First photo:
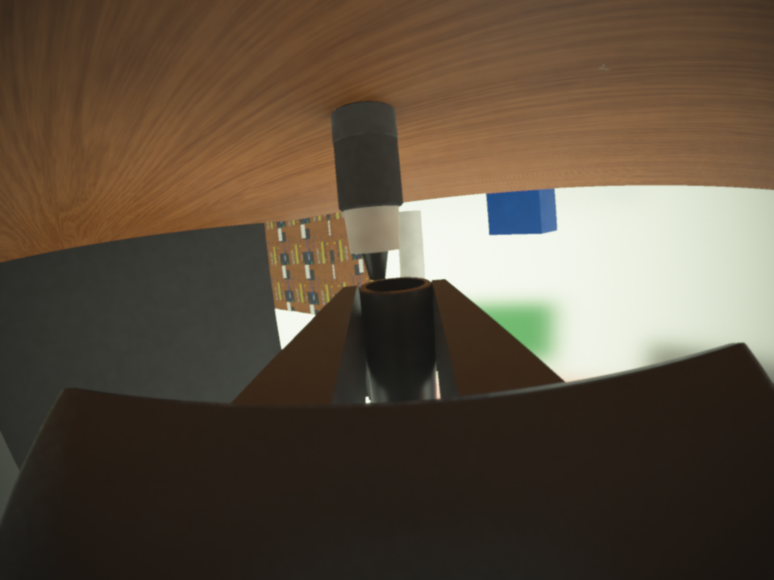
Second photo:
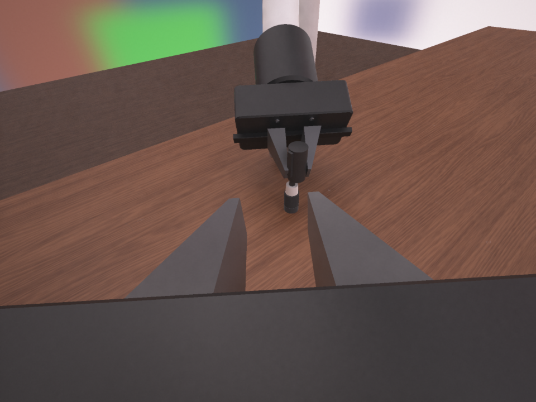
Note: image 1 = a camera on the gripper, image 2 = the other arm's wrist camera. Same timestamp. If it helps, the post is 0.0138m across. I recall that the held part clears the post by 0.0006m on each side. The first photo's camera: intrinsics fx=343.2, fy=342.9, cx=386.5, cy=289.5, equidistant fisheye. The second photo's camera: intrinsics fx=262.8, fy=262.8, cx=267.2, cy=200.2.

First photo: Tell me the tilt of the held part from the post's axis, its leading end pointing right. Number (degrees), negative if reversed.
0.0
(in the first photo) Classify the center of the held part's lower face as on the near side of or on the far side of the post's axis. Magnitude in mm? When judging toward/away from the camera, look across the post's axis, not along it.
near side, 0.4 mm
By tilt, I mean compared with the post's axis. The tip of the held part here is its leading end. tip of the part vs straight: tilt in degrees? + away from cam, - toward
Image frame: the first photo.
-3.0°
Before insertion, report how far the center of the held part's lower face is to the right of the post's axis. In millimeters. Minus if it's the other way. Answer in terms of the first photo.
4.3
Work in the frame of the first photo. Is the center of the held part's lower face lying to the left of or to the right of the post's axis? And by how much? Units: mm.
right, 4.3 mm
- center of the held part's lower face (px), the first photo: (395, 284)
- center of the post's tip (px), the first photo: (377, 278)
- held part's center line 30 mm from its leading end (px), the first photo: (403, 389)
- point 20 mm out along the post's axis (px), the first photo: (384, 353)
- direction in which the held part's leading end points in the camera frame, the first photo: [-0.09, -0.97, -0.23]
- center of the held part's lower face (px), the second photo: (296, 177)
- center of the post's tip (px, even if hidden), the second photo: (292, 179)
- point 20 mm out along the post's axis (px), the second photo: (292, 162)
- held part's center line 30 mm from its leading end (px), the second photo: (297, 153)
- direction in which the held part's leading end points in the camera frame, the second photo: [0.03, 0.70, 0.71]
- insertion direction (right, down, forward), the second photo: [0.03, 0.74, 0.68]
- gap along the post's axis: 1.7 mm
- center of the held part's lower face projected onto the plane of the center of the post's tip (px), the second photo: (296, 178)
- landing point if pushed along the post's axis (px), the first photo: (394, 277)
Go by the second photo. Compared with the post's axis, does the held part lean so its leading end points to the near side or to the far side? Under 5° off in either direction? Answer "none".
none
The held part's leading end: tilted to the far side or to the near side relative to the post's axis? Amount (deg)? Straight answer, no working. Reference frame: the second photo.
far side, 3.0°
